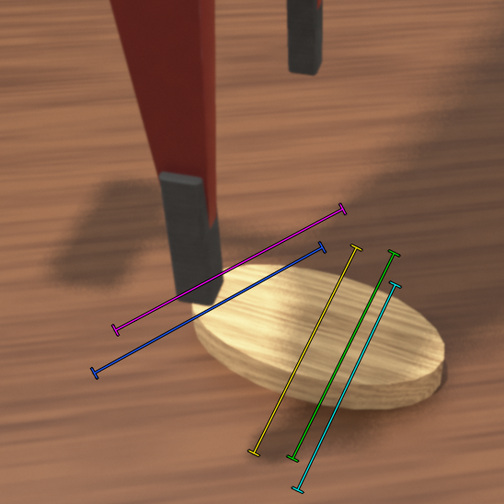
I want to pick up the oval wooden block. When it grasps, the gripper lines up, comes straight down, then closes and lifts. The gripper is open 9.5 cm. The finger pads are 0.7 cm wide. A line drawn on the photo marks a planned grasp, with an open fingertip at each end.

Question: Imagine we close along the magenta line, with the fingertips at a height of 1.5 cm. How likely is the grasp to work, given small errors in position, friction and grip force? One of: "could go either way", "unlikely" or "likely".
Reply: unlikely
